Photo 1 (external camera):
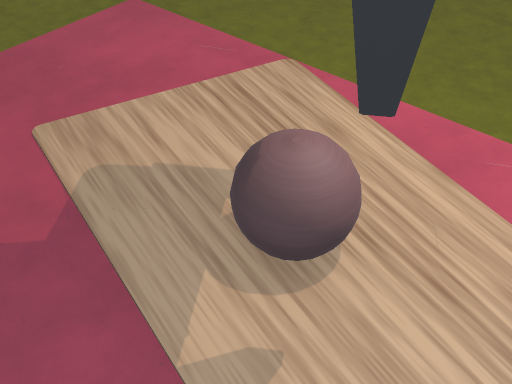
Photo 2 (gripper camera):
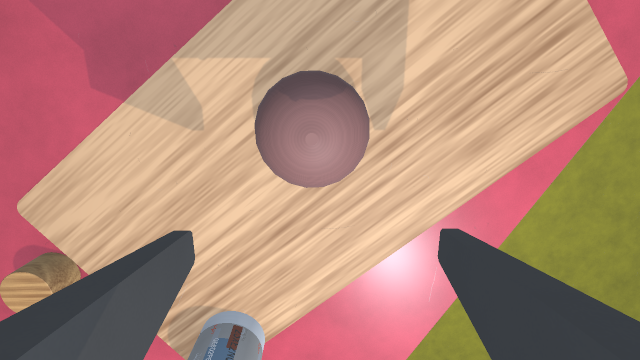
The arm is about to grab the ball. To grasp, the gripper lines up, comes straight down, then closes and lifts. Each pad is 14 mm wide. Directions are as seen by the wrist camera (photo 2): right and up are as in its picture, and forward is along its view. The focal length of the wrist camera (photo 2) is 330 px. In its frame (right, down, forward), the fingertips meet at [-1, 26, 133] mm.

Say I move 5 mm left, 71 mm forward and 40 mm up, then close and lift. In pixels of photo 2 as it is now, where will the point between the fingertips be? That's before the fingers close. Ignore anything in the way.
[310, 156]

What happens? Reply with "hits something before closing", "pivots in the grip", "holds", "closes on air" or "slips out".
holds

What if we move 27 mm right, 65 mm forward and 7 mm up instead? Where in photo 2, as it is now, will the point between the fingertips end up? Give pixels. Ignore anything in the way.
[363, 212]

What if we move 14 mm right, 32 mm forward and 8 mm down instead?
[345, 247]

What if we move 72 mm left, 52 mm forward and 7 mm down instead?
[189, 239]
